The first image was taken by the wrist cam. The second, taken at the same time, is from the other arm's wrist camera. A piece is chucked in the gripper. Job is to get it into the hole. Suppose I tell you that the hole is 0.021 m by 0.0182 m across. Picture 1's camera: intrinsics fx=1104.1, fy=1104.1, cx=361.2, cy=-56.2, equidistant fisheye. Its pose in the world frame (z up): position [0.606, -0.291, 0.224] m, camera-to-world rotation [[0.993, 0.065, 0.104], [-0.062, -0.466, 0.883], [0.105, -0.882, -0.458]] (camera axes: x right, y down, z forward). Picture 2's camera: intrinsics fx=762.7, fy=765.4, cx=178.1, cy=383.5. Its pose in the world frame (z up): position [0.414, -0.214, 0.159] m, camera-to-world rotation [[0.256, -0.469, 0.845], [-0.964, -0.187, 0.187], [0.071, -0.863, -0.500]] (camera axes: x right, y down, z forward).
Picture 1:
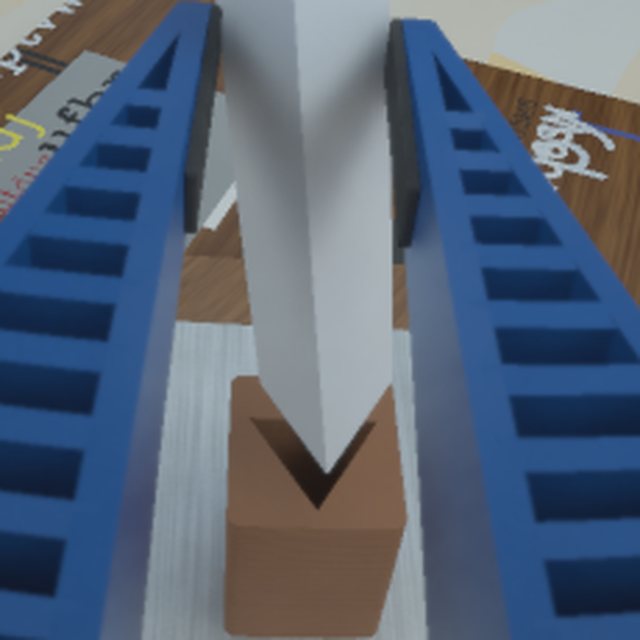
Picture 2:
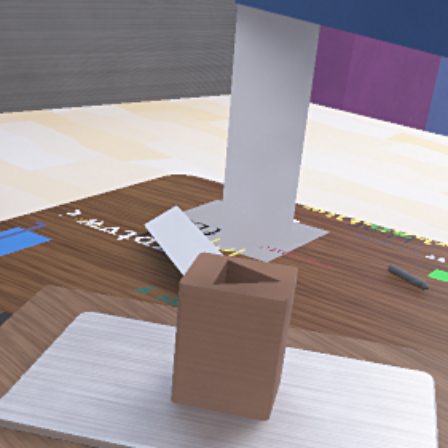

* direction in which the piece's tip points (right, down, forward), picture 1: [0.02, 0.88, 0.47]
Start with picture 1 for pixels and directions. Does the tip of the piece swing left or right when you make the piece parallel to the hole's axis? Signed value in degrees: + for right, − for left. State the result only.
-7
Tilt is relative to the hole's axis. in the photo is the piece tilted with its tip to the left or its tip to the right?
right
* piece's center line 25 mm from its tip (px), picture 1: (318, 301)
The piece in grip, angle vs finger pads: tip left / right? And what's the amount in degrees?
7 degrees right
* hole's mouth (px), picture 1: (315, 449)
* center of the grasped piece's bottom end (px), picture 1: (326, 411)
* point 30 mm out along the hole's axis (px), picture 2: (253, 171)
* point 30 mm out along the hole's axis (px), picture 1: (331, 326)
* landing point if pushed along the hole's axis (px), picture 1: (320, 453)
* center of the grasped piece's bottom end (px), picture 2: (248, 237)
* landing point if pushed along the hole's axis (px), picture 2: (243, 274)
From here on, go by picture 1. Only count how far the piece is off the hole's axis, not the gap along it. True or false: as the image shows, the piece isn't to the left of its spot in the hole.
True
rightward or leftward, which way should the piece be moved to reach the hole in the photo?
leftward
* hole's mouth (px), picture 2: (240, 275)
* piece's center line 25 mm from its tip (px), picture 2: (257, 151)
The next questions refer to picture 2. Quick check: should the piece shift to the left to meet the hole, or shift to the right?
It should shift to the left.
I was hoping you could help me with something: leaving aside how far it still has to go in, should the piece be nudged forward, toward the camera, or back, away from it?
forward
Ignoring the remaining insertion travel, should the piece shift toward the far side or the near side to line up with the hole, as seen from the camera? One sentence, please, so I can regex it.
It should shift toward the near side.
